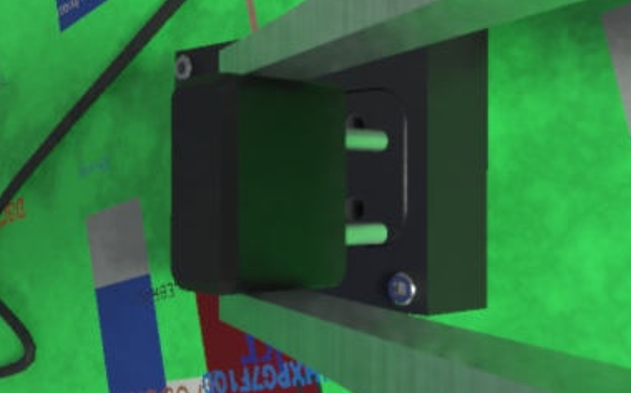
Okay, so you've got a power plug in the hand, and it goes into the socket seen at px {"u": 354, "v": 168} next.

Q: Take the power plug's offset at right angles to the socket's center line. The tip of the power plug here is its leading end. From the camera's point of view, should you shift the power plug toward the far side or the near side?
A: The far side
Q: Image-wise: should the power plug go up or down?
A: Up
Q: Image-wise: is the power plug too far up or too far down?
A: Too far down
